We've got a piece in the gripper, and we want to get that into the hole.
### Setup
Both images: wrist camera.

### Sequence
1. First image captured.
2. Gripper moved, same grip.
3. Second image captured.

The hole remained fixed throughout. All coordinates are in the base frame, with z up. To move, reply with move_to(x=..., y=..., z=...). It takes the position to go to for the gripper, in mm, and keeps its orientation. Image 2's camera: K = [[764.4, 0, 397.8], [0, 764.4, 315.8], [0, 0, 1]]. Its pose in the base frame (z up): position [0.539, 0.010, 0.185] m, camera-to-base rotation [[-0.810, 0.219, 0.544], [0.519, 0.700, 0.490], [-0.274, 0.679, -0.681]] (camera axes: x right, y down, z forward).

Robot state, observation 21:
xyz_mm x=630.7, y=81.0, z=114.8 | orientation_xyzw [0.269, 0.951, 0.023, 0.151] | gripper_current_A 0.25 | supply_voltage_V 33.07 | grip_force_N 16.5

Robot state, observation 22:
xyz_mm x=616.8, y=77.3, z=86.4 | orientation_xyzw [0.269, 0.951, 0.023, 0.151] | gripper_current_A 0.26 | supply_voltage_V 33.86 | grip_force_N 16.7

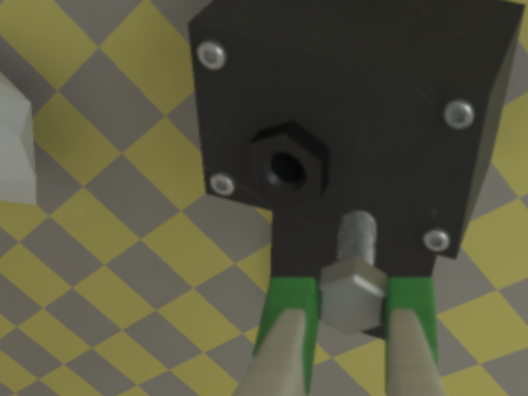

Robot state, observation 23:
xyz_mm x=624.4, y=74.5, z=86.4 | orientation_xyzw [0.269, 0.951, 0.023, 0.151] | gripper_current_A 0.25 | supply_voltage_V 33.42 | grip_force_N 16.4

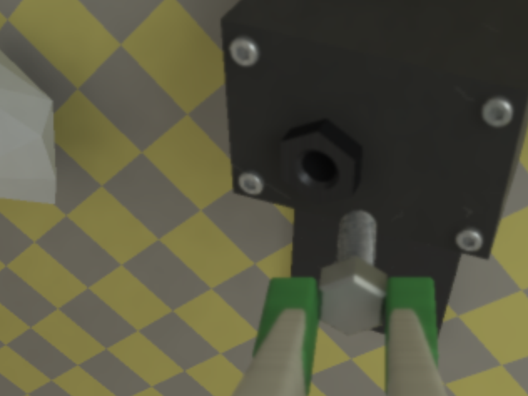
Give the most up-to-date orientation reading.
[0.269, 0.951, 0.023, 0.151]
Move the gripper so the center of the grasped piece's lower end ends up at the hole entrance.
move_to(x=632.4, y=63.2, z=76.1)
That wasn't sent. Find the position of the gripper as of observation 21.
x=630.7, y=81.0, z=114.8
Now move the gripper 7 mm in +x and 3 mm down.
move_to(x=631.4, y=74.5, z=83.4)
